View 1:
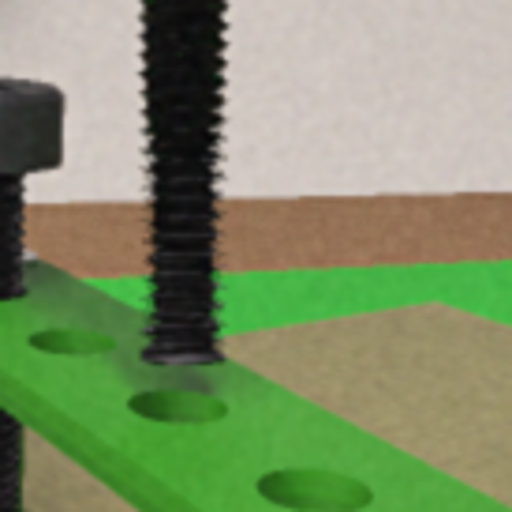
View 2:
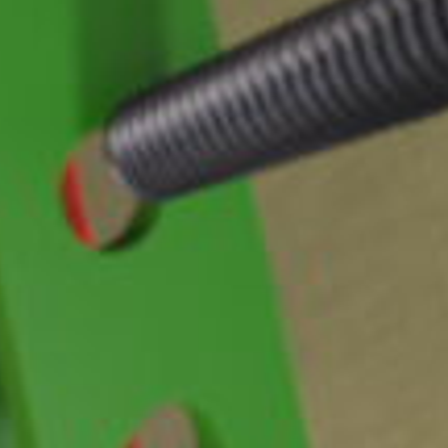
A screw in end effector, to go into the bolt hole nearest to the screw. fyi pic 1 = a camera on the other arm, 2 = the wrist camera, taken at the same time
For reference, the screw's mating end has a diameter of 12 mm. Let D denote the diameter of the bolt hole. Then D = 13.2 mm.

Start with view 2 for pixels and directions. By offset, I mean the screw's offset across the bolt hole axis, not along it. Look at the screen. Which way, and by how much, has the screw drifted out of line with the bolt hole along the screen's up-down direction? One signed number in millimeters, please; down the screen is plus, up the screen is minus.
-5 mm

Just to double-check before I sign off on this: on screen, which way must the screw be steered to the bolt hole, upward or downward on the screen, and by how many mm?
Downward, 5 mm

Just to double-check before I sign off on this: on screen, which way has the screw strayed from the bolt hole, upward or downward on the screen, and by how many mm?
Upward, 5 mm

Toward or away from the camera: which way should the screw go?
Toward the camera

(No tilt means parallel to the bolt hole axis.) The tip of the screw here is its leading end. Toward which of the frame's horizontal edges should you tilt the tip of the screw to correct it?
Toward the top edge

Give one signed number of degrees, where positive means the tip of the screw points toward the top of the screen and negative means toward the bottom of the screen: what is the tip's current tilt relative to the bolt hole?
-13

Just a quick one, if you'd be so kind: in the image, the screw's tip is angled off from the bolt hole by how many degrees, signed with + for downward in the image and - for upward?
+13°
